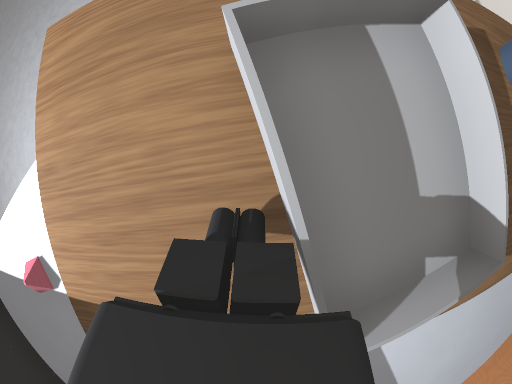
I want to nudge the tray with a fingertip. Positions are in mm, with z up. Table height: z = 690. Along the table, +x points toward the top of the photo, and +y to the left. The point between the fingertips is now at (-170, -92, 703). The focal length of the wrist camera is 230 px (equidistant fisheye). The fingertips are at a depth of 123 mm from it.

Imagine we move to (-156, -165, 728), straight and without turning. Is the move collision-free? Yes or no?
No
